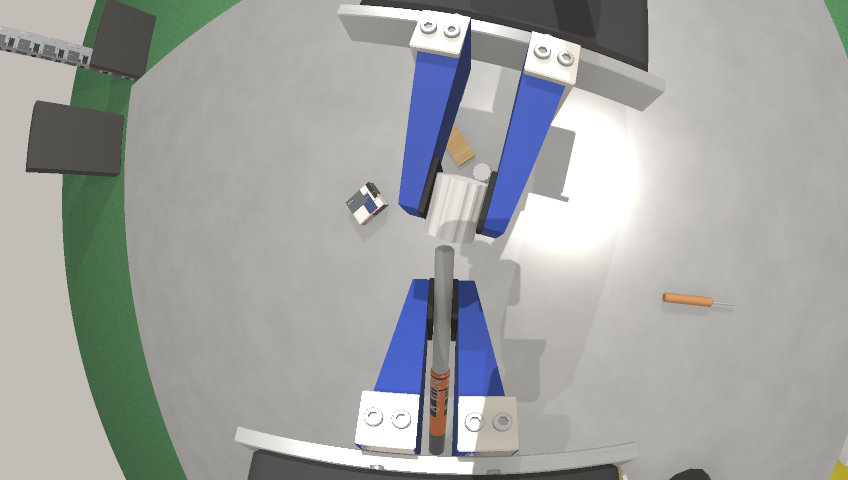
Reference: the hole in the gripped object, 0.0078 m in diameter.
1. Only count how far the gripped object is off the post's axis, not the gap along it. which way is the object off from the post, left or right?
right
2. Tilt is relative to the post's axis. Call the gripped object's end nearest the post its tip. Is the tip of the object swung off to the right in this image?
No.
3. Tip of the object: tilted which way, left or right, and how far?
12.5° to the left
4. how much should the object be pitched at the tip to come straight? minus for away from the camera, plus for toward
-6.4°
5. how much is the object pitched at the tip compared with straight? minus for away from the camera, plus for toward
+6.4°
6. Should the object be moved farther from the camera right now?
Yes
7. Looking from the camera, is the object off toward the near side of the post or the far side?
Near side
